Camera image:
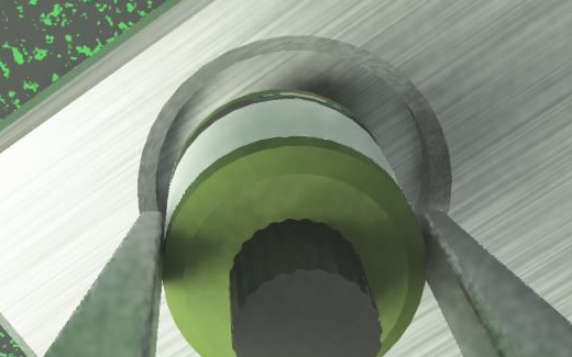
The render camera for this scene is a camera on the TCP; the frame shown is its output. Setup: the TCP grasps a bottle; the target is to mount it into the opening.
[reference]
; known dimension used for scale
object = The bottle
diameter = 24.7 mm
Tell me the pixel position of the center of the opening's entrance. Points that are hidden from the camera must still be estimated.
(294, 192)
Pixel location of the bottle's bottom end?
(278, 191)
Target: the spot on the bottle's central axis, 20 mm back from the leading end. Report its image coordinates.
(291, 256)
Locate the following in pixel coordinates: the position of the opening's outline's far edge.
(321, 316)
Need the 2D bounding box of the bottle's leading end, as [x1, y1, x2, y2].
[187, 102, 369, 275]
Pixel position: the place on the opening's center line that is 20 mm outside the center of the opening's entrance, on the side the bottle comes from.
(309, 255)
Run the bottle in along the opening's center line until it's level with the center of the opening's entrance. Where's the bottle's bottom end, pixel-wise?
(277, 187)
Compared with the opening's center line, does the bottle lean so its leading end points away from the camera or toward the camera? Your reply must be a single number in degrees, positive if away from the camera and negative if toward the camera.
0
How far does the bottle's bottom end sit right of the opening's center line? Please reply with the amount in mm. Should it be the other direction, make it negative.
-1.7
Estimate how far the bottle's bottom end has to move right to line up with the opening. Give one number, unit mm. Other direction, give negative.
1.7
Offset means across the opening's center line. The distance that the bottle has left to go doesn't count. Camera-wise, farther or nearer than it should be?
Nearer
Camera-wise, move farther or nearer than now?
Farther
